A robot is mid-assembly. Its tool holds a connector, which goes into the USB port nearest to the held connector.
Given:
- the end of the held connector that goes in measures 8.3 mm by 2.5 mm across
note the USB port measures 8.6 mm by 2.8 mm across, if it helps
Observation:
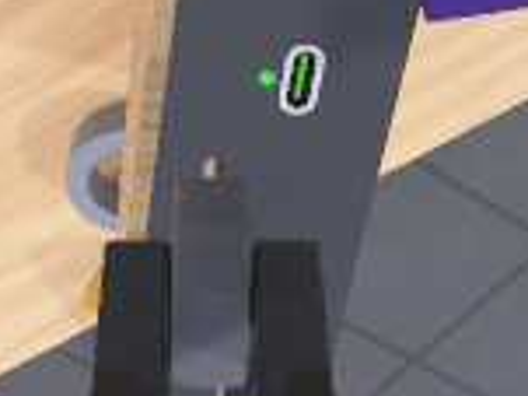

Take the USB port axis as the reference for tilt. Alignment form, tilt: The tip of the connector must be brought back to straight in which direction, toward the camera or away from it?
The tip must be brought back 3° toward the camera.
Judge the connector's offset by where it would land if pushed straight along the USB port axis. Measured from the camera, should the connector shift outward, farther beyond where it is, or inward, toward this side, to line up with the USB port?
Inward
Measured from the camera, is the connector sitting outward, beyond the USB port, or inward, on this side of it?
Outward
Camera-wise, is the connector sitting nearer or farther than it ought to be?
farther
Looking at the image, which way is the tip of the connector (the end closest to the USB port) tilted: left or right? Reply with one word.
right
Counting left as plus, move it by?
-10.5 mm
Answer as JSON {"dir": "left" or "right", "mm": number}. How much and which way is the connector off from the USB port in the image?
{"dir": "left", "mm": 10.5}
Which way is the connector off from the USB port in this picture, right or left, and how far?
Left, 10.5 mm
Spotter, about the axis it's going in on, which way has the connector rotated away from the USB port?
Counterclockwise
